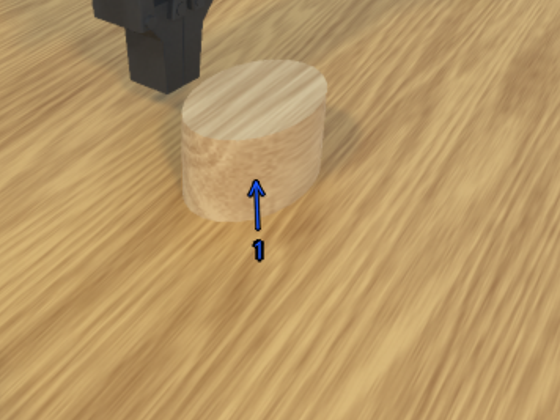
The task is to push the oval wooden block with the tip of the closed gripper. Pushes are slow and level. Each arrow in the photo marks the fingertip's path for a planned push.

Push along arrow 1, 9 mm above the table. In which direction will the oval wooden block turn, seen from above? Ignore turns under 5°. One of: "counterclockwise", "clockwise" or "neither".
neither
